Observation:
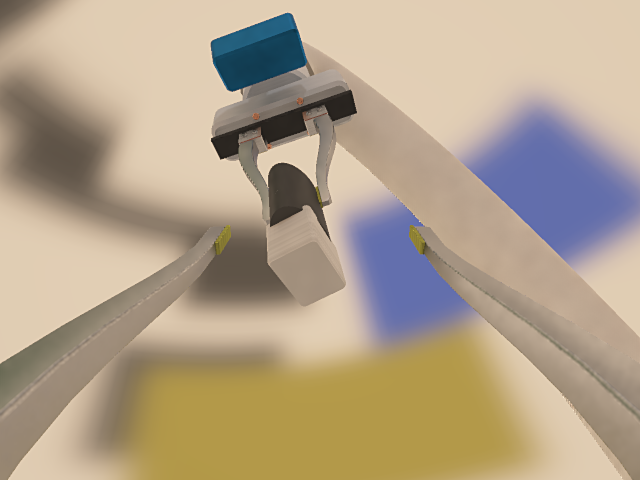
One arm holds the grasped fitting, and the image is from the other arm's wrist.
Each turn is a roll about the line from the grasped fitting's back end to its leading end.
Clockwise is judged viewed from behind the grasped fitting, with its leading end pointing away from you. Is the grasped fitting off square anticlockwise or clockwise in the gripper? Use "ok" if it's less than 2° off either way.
clockwise
